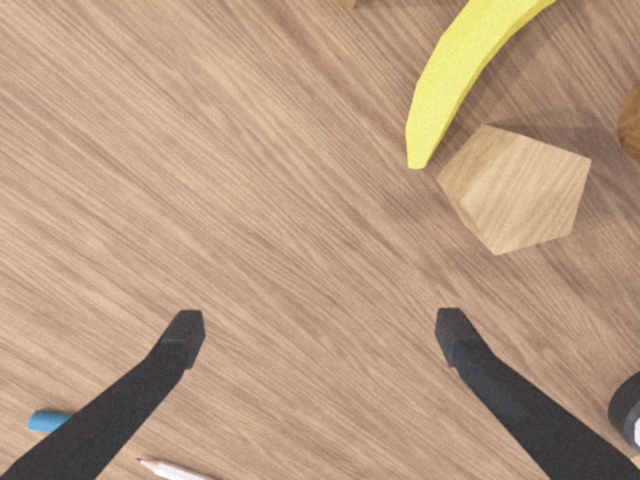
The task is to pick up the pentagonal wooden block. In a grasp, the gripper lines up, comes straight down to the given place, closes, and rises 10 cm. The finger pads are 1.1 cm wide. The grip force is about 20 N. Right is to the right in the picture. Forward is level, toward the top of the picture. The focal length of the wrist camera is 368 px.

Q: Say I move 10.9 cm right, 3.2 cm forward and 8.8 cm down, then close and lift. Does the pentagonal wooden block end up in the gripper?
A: Yes
